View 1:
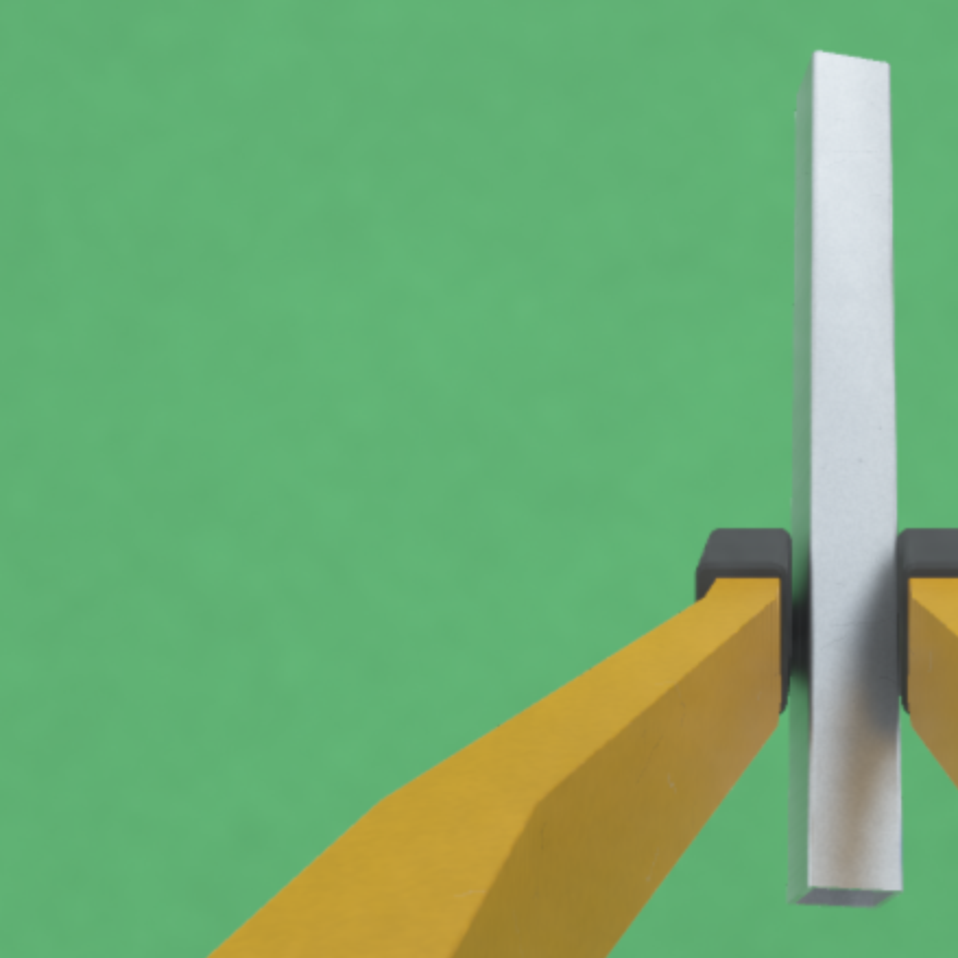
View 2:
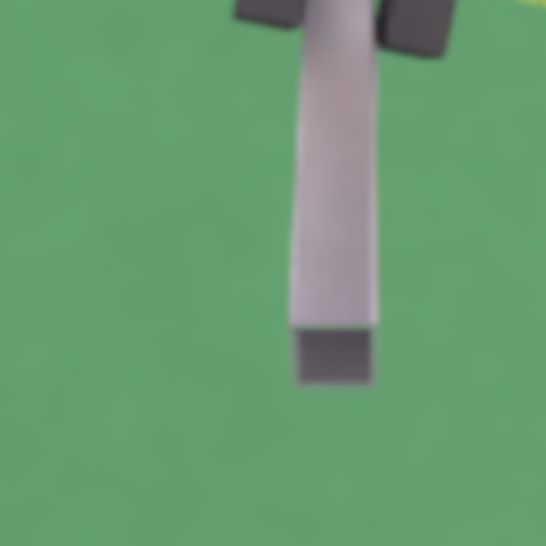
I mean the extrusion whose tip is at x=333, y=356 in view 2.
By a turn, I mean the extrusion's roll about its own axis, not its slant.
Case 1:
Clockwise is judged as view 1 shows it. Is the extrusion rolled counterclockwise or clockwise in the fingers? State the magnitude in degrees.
Clockwise, 14.8°
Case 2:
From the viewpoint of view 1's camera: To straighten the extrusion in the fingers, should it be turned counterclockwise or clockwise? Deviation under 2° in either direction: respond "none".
Counterclockwise
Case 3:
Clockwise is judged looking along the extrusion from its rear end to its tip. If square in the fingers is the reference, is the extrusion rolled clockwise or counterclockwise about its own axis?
Clockwise
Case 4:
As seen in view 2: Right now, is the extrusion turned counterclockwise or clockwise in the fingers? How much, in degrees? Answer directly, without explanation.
Counterclockwise, 14.8°
